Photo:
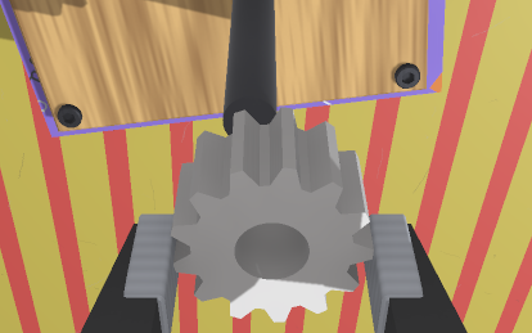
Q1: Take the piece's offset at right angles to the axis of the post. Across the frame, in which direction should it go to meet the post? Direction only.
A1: left
